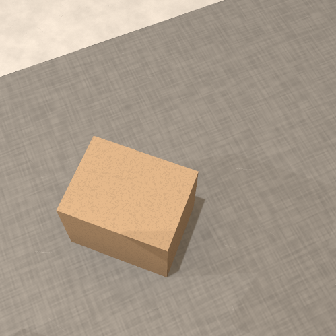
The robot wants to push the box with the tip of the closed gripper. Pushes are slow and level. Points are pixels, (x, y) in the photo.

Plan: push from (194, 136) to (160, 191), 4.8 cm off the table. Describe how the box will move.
It slides, and turns clockwise by about 15° (seen from above).
